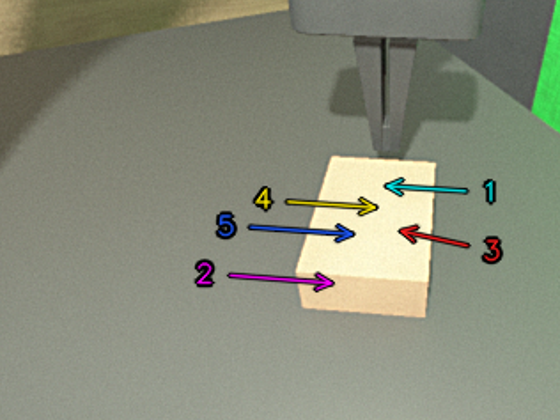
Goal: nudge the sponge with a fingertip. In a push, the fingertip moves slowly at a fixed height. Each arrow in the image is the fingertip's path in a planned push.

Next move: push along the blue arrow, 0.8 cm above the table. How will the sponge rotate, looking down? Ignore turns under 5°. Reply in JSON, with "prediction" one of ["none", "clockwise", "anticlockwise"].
{"prediction": "none"}
